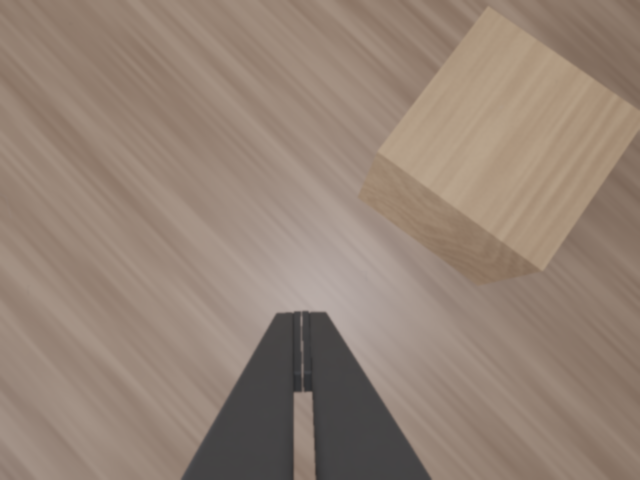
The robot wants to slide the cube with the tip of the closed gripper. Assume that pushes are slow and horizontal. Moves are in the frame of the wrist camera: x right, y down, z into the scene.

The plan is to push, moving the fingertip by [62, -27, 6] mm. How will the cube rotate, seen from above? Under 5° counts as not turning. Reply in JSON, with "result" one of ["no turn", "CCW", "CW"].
{"result": "CCW"}
